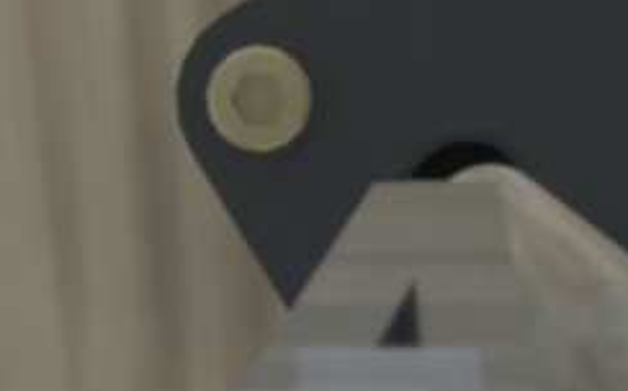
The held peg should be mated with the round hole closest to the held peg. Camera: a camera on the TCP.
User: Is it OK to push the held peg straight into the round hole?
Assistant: Yes. It's lined up and straight, so slide it straight in.
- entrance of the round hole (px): [467, 204]
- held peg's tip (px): [488, 227]
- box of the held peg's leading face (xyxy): [427, 165, 550, 287]
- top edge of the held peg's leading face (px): [490, 165]
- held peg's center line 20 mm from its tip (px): [551, 302]
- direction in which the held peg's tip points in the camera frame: [0.00, -0.24, 0.97]
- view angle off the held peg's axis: 12°
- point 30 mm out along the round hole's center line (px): [549, 305]
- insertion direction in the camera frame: [0.00, -0.24, 0.97]
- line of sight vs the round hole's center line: 10°
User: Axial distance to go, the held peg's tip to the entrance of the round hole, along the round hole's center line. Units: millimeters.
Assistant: Unclear when looking along the axis: about 5 to 16 mm. A side view would settle it.
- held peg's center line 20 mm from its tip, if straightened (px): [550, 302]
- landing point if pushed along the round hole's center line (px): [468, 202]
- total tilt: 0°
